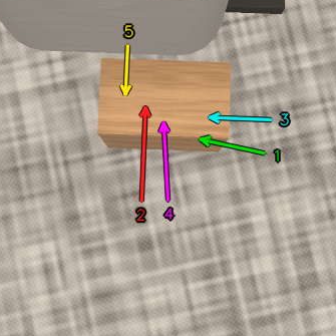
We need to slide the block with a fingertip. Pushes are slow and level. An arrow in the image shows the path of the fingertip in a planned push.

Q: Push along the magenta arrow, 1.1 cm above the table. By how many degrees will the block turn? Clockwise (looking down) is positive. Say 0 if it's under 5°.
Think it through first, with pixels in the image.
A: The push goes from (168, 200) to (163, 123).
In the image, it goes mostly up.
The center of mass is at (164, 108). Projected to the push's height, it's at (164, 113).
The push's line passes through the center of mass.
Pushing up, through the center of mass, slides it with almost no turn.
Answer: 0
